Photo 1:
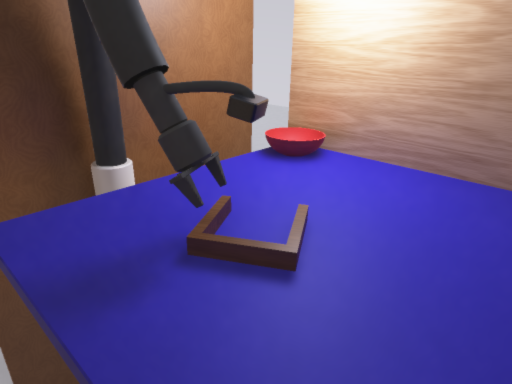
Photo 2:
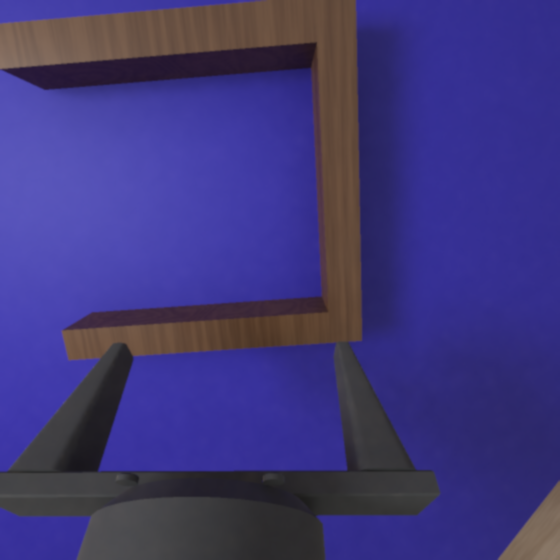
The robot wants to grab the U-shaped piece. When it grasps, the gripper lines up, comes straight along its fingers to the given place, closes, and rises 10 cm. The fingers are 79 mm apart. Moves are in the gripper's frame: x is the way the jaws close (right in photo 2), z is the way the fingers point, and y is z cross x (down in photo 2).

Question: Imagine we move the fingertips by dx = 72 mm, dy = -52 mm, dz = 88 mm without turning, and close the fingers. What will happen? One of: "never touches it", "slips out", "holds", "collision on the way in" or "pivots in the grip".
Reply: holds

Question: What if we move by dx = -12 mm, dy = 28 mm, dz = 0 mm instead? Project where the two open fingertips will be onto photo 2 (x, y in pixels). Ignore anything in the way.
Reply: (123, 387) and (301, 386)

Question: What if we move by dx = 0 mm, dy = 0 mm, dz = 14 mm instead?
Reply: (141, 321) and (330, 320)

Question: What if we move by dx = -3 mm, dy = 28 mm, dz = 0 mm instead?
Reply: (144, 388) and (322, 387)
